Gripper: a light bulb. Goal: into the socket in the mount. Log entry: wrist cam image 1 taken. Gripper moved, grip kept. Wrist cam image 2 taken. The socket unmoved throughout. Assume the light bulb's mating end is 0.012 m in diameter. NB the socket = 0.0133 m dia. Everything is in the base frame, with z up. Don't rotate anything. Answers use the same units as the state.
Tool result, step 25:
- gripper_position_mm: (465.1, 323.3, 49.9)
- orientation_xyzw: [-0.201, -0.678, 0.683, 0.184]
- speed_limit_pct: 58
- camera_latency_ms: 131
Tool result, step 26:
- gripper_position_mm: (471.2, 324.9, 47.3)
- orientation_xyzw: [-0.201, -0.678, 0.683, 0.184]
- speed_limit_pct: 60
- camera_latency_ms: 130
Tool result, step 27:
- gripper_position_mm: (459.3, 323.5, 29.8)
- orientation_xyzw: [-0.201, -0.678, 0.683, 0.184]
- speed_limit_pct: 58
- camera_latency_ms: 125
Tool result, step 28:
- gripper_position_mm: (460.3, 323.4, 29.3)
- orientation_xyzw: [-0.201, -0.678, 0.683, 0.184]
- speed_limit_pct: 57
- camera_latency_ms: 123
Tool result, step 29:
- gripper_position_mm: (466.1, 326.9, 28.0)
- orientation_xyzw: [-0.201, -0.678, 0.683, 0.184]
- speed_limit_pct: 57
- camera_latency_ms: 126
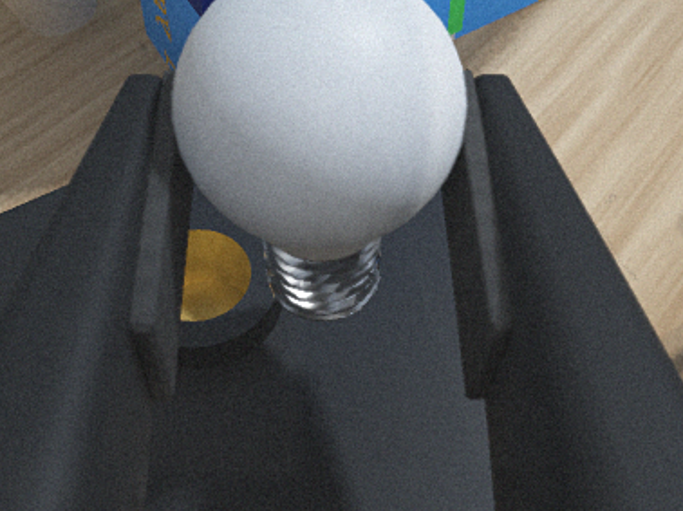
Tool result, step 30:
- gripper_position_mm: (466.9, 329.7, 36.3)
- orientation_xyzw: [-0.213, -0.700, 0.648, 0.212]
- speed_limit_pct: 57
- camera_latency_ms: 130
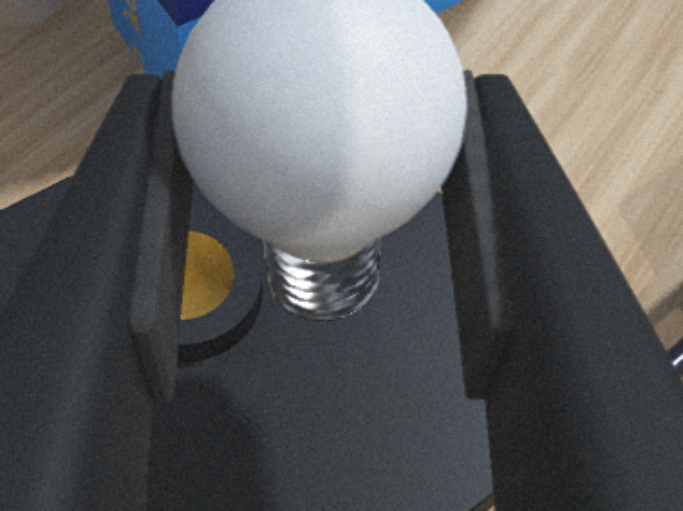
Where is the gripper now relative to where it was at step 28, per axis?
(6.6, 6.3, 7.0)
